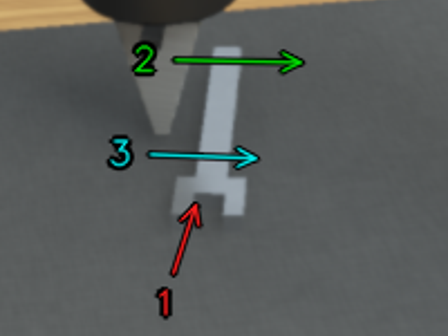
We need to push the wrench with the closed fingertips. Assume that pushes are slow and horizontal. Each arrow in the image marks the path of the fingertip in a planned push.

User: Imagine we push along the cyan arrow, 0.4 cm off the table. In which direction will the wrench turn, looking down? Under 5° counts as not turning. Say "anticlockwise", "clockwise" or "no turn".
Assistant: anticlockwise

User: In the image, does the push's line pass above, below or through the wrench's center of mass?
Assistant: Below it

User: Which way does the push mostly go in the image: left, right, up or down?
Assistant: right

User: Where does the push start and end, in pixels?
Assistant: From [150, 154] to [255, 158]
